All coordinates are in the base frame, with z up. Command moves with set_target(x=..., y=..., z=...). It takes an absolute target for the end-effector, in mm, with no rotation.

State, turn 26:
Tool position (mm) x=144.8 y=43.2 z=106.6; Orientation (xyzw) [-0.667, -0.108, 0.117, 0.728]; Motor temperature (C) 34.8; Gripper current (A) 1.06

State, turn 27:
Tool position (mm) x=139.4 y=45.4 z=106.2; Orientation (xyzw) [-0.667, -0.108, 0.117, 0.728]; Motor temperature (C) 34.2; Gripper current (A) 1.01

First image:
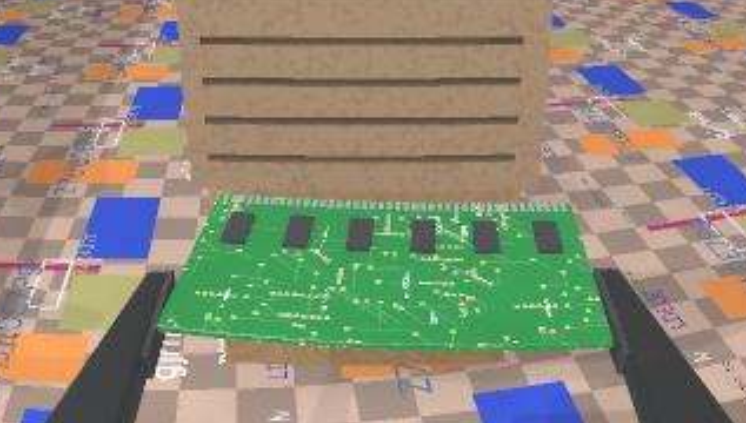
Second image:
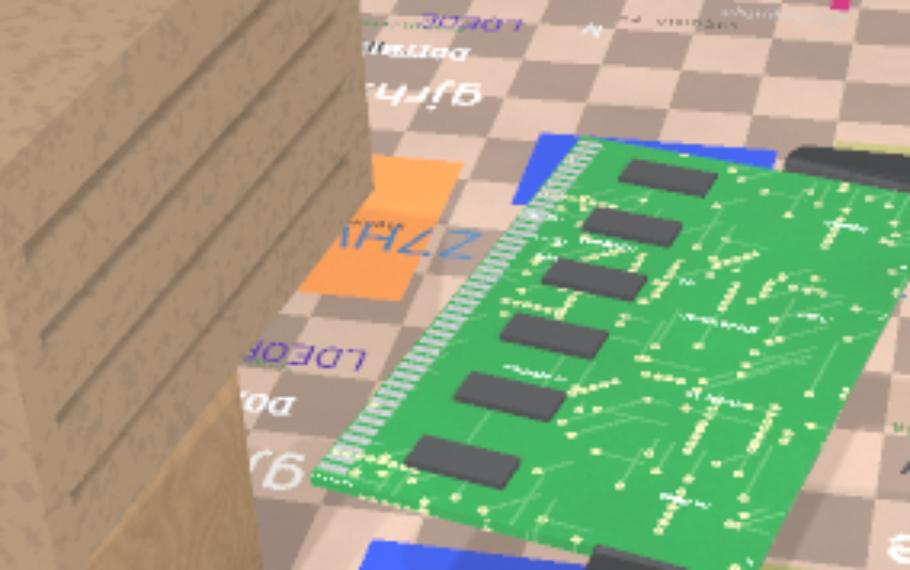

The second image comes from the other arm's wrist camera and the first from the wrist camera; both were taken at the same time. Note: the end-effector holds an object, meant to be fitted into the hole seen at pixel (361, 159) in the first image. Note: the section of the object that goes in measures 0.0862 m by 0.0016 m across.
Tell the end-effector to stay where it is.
set_target(x=139.4, y=45.4, z=106.2)

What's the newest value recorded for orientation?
[-0.667, -0.108, 0.117, 0.728]

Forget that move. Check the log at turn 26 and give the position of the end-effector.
x=144.8 y=43.2 z=106.6
